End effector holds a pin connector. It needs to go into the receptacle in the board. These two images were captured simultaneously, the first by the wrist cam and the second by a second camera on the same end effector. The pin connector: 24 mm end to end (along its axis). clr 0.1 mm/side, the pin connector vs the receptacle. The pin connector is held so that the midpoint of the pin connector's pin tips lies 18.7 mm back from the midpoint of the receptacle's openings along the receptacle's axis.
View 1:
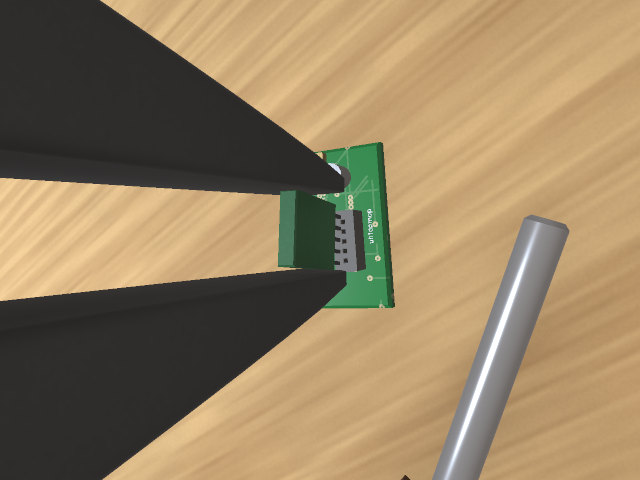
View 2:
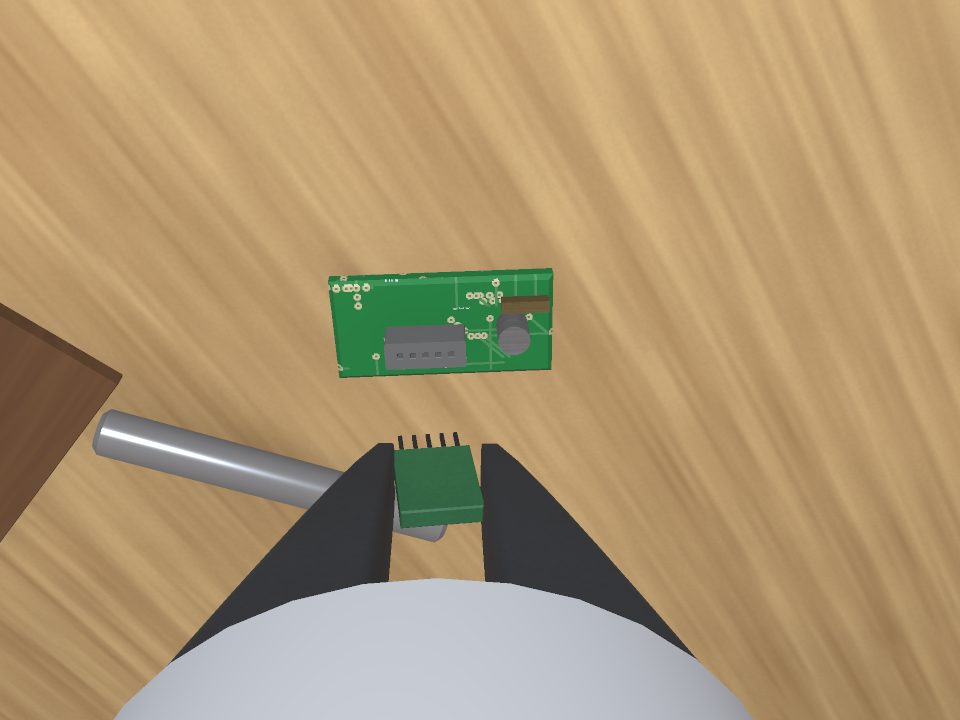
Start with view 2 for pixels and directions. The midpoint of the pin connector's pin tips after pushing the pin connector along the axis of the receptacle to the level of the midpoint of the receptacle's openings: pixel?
(428, 381)
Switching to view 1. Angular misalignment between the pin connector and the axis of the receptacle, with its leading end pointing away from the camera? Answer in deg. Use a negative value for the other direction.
0
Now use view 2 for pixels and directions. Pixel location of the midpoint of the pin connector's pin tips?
(427, 435)
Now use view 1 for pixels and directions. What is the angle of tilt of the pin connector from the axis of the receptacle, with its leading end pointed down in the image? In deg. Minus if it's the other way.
7
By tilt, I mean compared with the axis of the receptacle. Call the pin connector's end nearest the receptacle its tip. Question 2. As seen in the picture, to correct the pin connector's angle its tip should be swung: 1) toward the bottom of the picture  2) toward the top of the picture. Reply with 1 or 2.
2
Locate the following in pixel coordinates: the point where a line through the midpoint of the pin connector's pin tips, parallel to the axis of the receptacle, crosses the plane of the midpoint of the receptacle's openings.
(366, 238)
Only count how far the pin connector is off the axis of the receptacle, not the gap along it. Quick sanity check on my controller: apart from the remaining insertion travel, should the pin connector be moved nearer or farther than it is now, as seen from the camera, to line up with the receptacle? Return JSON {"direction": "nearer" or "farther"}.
{"direction": "farther"}
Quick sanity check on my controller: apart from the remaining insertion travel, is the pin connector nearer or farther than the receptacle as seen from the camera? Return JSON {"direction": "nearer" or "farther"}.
{"direction": "nearer"}
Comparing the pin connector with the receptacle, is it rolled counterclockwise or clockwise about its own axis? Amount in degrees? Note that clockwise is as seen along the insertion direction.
3 degrees clockwise
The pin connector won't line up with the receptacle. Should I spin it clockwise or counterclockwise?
Spin it 3° counterclockwise.
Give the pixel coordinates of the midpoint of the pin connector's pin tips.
(339, 240)
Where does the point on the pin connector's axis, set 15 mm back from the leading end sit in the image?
(308, 232)
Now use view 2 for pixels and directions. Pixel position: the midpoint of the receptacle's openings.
(425, 355)
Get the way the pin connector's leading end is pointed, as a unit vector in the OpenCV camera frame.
[-0.15, -0.50, 0.85]
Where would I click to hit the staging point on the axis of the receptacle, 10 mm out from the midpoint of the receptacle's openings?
(424, 382)
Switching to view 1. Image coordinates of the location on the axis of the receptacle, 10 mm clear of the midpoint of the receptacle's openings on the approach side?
(329, 242)
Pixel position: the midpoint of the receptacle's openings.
(344, 241)
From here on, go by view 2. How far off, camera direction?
6.1 mm too far from the camera.
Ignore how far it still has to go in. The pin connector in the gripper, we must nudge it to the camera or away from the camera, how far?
To the camera, 6.1 mm.
